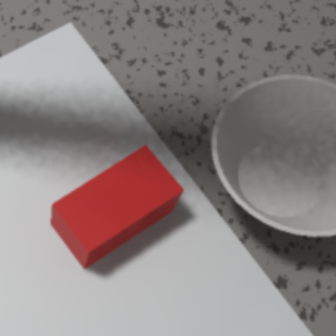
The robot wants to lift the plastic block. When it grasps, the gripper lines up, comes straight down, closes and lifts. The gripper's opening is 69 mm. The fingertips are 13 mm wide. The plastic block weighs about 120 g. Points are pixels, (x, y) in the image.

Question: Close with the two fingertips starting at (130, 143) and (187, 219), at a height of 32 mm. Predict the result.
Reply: It's held firmly, and lifts cleanly.
